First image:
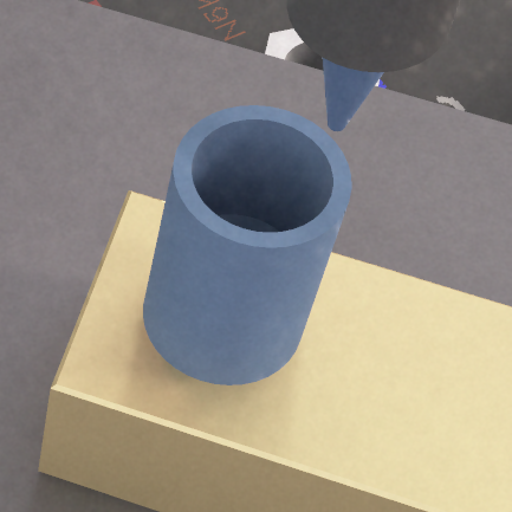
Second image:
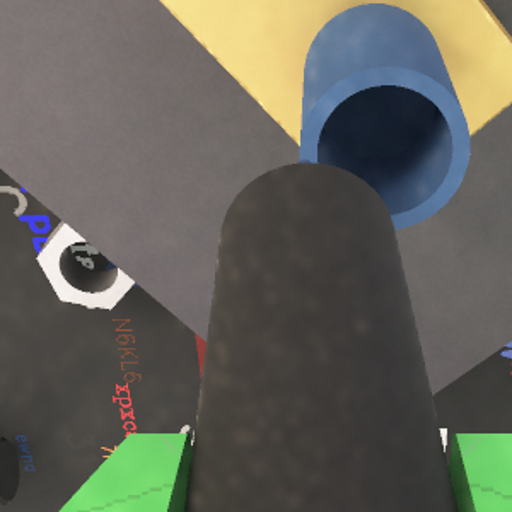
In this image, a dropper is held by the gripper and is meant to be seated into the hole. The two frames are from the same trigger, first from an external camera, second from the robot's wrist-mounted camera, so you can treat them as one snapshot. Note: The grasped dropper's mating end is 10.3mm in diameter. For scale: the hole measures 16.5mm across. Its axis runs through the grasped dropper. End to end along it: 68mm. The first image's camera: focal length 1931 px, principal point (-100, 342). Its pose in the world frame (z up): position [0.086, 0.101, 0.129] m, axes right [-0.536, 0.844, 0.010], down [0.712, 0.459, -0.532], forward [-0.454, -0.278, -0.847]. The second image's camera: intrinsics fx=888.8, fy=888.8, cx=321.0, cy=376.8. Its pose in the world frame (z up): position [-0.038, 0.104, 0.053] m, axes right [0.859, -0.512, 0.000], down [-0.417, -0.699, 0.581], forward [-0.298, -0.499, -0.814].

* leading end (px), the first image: (336, 124)
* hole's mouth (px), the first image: (262, 174)
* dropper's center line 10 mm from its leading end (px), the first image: (351, 69)
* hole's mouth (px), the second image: (384, 153)
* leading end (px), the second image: (304, 167)
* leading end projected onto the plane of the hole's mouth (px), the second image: (304, 156)
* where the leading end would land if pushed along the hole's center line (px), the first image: (330, 143)

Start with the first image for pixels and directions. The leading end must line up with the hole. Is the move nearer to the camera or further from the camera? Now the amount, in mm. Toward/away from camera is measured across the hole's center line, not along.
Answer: 7 mm nearer

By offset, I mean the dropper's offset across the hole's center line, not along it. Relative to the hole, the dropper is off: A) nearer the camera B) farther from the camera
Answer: B

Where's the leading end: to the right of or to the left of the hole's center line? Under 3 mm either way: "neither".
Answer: right

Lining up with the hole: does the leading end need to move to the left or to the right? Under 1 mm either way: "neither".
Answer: left
